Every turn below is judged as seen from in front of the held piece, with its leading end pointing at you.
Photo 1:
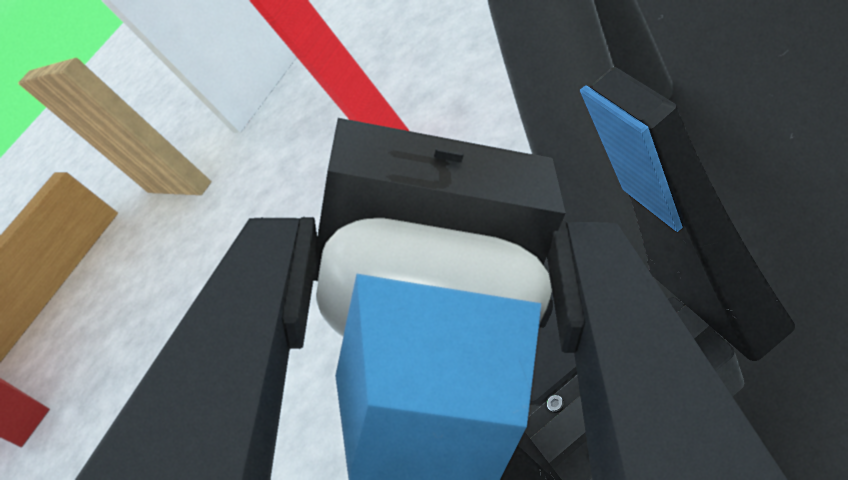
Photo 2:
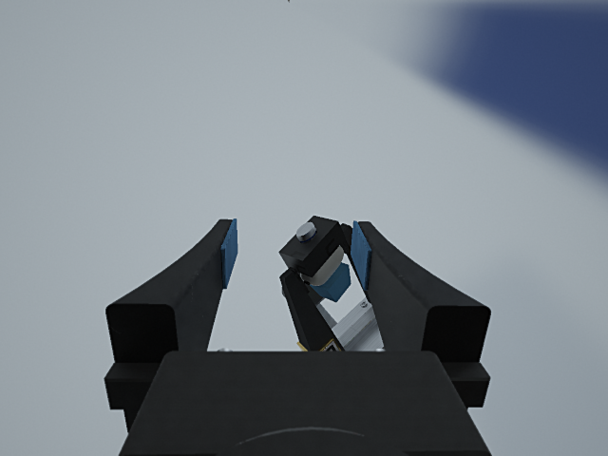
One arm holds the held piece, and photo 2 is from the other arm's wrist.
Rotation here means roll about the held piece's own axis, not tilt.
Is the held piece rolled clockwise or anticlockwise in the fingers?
Anticlockwise
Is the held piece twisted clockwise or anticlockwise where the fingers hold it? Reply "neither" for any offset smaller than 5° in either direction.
Anticlockwise
